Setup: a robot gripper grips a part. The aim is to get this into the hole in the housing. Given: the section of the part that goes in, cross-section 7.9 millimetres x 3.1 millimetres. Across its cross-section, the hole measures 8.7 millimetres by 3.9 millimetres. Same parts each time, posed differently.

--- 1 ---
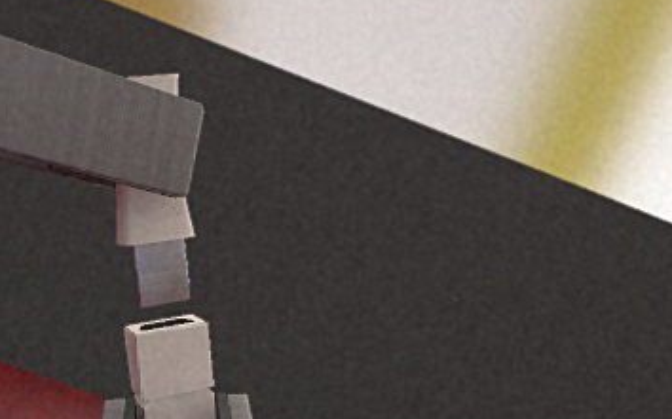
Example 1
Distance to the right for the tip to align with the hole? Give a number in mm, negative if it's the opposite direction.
-0.1

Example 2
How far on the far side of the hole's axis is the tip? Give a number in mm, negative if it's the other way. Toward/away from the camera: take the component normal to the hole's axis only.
-0.3

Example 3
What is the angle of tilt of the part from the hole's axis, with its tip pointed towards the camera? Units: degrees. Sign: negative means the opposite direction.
0.3
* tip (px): [163, 302]
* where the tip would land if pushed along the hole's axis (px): [165, 324]
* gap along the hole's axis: 3.5 mm

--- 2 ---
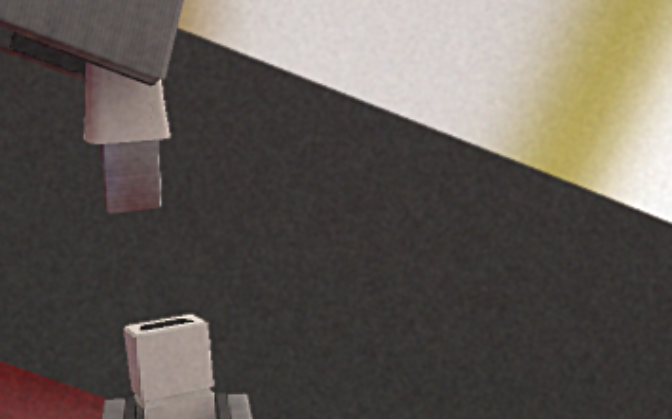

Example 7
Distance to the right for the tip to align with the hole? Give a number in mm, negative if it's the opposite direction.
2.8

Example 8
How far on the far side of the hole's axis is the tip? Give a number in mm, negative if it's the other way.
-4.0

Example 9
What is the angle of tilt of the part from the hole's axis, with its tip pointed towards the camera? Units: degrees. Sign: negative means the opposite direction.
-9.1
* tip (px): [131, 208]
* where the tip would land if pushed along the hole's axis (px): [146, 332]
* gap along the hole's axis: 17.8 mm
